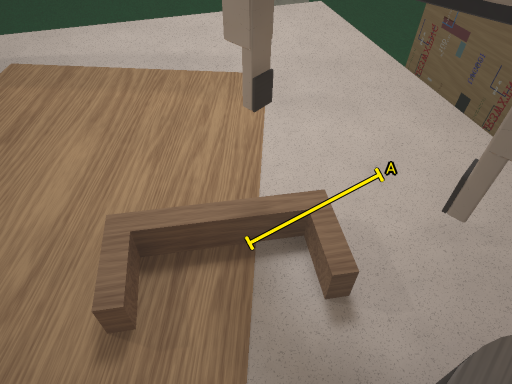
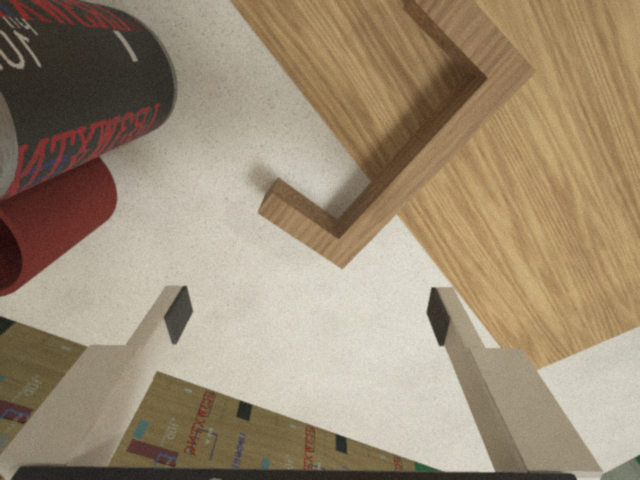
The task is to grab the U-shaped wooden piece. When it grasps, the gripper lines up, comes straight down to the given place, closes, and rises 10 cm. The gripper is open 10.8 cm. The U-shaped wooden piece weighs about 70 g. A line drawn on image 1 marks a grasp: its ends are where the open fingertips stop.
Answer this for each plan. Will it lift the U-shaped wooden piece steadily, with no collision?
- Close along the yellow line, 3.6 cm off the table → No.
